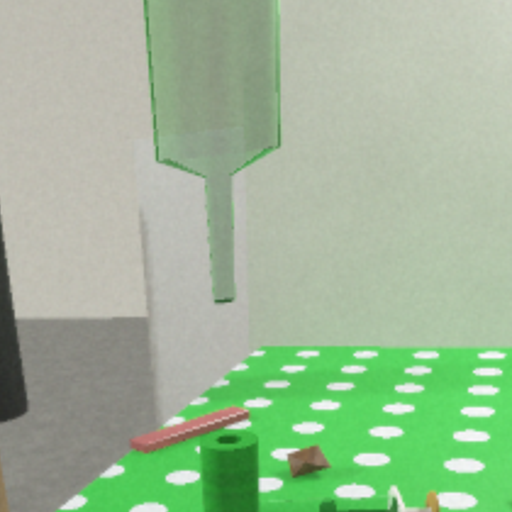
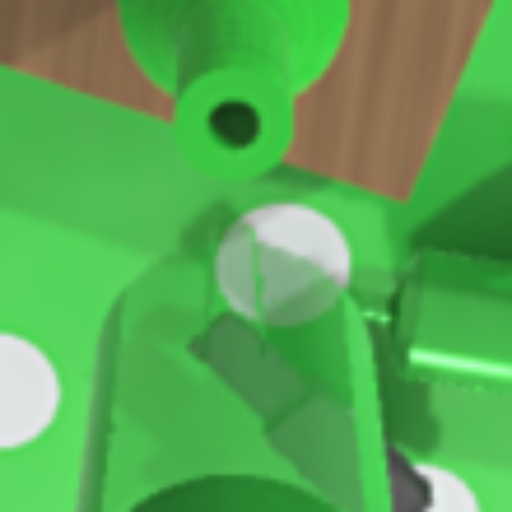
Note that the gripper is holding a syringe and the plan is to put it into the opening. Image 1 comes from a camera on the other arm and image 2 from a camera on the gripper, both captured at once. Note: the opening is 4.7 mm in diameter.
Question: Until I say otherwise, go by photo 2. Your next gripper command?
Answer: It's lined up and straight, so guide it straight in.
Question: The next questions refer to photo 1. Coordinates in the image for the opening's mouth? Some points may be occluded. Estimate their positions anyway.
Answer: [228, 439]
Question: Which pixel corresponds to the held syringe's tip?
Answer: [224, 301]
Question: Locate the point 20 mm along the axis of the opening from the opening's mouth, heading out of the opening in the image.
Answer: [224, 323]
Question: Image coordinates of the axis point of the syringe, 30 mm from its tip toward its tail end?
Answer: [214, 86]
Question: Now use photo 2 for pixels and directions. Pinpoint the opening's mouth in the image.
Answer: [233, 124]
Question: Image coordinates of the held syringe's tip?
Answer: [233, 239]
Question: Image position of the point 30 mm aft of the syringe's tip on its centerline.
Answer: [233, 429]
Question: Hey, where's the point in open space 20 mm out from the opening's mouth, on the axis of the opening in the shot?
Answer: [233, 219]
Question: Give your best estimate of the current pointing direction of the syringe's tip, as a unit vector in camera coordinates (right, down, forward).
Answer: [0.00, -0.40, 0.92]
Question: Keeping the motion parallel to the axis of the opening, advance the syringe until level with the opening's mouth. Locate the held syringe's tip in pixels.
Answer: [233, 125]
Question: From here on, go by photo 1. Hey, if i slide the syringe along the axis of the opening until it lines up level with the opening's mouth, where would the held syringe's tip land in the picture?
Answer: [229, 439]
